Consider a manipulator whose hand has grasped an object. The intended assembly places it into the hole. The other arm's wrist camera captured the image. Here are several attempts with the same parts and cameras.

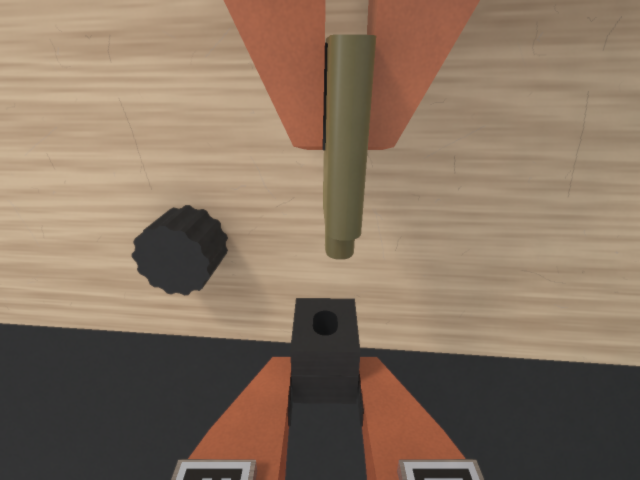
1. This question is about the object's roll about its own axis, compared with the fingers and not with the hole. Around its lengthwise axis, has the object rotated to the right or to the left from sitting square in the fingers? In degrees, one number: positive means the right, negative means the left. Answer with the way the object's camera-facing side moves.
0
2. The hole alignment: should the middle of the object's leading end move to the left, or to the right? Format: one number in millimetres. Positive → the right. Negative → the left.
-3.5
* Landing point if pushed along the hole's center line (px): [336, 328]

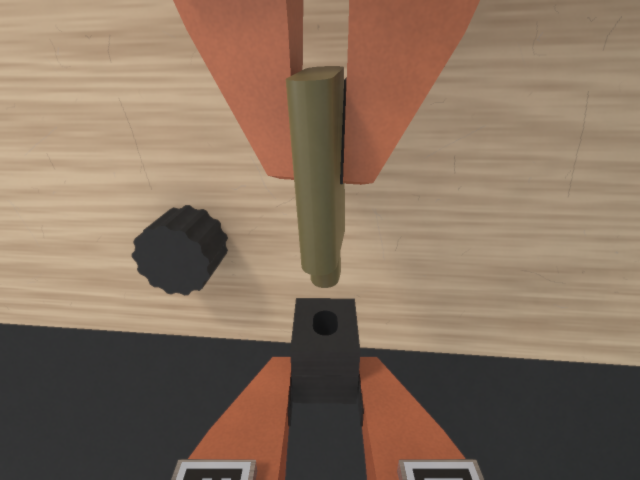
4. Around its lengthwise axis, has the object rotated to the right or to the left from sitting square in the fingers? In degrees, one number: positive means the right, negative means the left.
0
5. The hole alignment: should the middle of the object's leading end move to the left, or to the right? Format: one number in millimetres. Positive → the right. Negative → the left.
-0.1
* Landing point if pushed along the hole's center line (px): [325, 338]

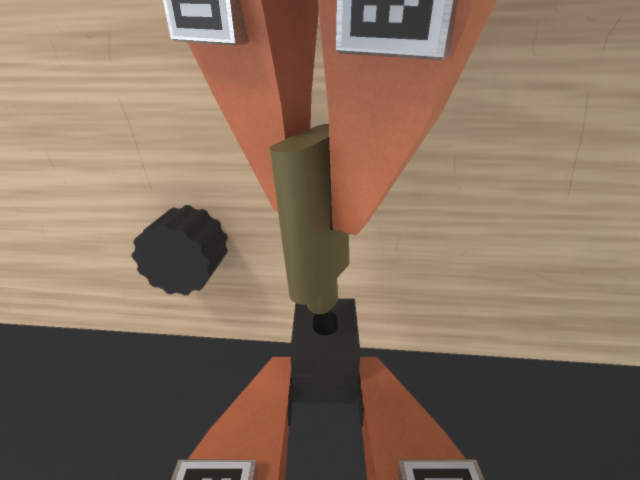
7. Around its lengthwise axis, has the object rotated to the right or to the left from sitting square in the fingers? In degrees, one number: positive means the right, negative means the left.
-2
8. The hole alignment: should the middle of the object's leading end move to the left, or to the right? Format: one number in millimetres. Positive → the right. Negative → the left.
0.7
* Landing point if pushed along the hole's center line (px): [322, 325]

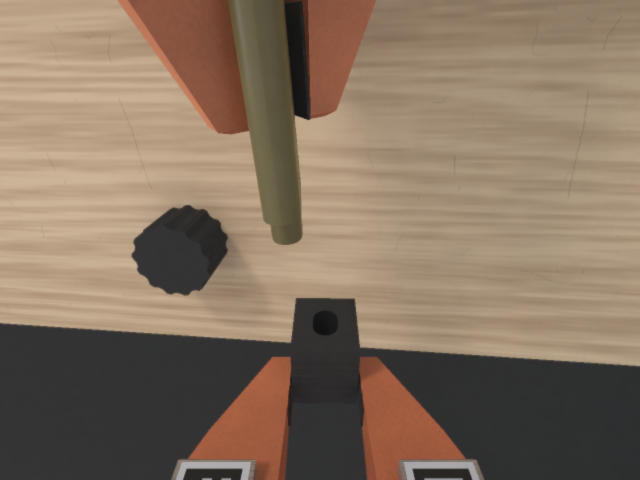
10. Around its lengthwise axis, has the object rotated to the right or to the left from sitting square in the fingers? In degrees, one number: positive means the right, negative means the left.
-28
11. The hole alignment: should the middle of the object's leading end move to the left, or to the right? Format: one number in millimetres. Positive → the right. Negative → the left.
9.8
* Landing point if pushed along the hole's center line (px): [293, 335]

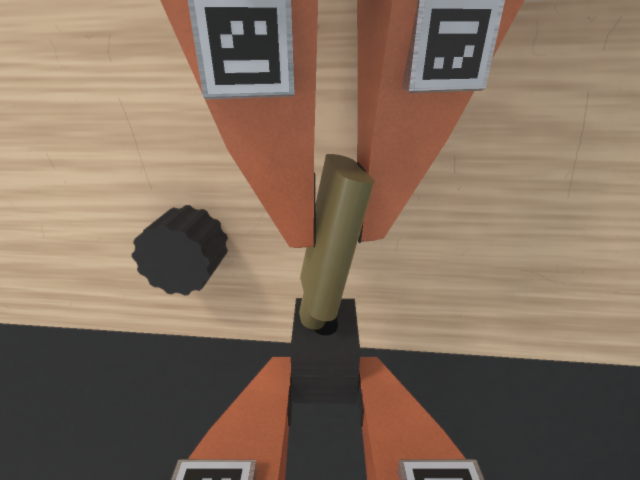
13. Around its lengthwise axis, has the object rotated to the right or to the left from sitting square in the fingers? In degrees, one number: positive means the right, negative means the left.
0
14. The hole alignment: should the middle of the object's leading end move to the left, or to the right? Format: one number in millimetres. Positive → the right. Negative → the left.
4.3
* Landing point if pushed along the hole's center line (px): [311, 320]

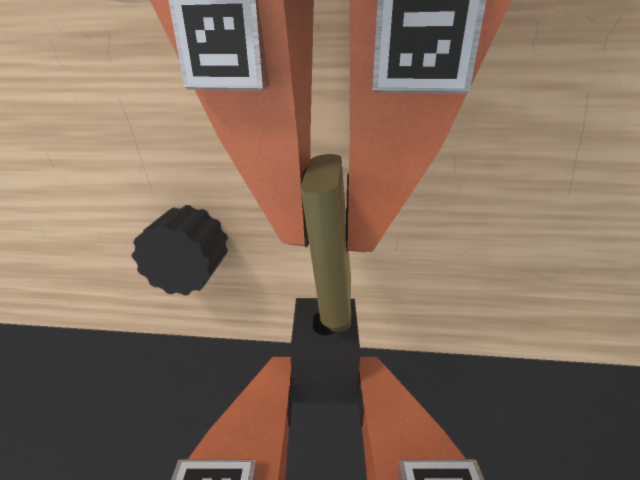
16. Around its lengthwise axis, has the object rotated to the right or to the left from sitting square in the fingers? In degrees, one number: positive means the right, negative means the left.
7
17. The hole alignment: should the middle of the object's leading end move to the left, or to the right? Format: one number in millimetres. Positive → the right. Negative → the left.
-4.3
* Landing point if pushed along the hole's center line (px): [339, 322]

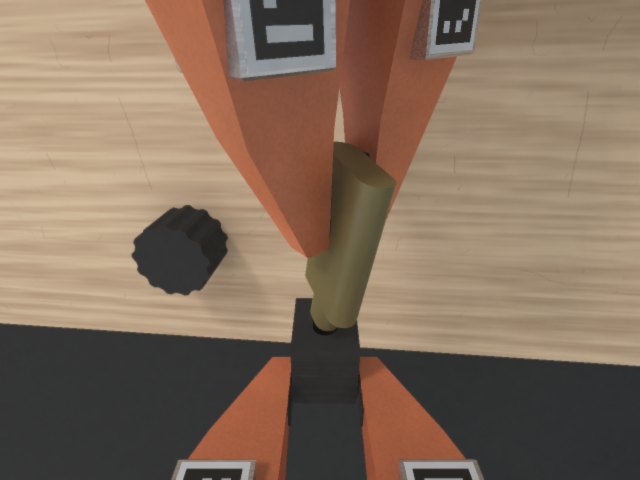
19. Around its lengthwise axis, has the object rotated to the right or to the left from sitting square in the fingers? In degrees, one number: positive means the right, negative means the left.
-17
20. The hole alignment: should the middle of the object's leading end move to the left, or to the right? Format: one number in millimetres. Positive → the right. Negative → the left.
0.2
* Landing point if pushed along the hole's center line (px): [324, 331]

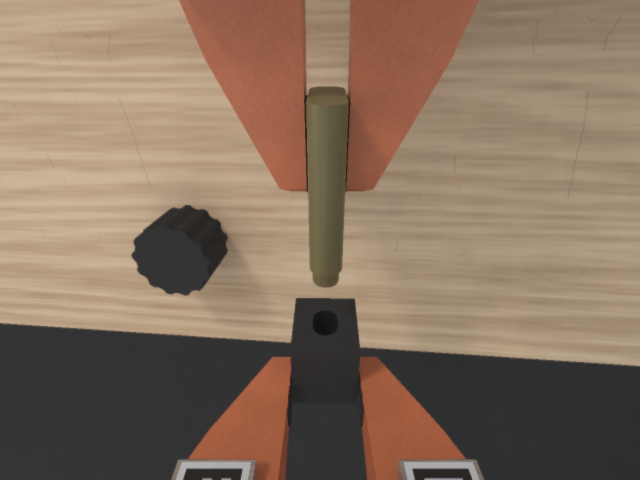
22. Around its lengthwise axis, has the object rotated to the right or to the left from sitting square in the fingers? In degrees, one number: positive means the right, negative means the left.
0
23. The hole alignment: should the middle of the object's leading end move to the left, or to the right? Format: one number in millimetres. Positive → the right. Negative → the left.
0.0
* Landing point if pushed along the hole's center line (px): [325, 322]
